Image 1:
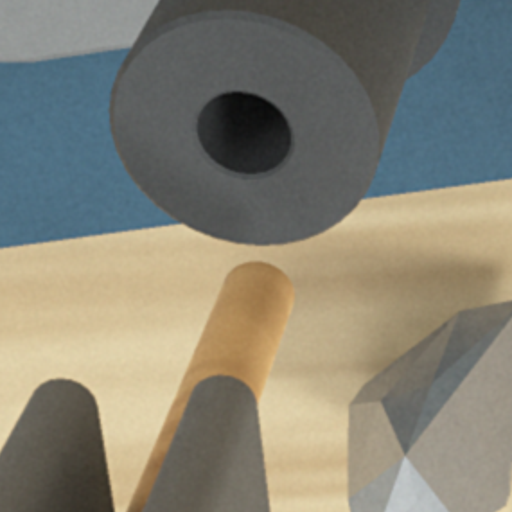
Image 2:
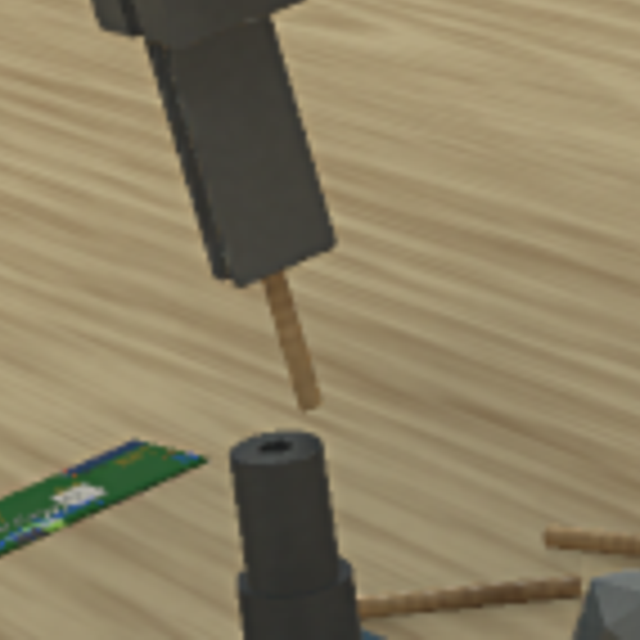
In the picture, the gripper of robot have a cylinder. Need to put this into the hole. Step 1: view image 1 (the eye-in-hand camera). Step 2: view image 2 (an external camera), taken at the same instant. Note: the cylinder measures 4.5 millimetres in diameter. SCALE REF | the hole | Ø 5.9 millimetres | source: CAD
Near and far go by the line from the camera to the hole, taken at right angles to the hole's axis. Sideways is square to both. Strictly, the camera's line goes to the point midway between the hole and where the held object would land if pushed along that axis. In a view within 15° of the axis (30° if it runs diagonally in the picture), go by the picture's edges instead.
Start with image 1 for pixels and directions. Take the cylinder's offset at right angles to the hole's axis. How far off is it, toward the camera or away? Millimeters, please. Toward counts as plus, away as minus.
-7.2 mm
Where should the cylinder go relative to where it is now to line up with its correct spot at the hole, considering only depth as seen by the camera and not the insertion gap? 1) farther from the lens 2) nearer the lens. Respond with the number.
2
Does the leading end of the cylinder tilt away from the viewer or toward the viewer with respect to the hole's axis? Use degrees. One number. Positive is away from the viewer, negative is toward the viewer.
8
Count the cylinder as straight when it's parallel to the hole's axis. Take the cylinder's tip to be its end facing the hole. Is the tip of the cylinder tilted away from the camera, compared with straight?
Yes
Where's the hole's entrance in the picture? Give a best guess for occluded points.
(243, 135)
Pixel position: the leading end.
(258, 293)
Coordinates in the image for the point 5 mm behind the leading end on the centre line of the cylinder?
(243, 331)
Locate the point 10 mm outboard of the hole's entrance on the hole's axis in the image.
(204, 221)
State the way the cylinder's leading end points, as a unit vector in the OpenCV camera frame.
[-0.01, -0.43, 0.90]
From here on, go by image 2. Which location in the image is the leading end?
(311, 405)
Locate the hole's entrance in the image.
(275, 447)
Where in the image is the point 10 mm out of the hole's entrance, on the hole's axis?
(267, 392)
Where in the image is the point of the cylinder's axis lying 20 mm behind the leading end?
(280, 299)
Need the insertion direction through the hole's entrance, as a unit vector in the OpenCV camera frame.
[0.15, 0.98, 0.11]
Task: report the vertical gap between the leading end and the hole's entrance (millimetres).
5.0 mm
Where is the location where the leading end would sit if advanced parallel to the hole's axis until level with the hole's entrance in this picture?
(315, 433)
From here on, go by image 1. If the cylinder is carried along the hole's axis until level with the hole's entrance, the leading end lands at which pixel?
(275, 249)
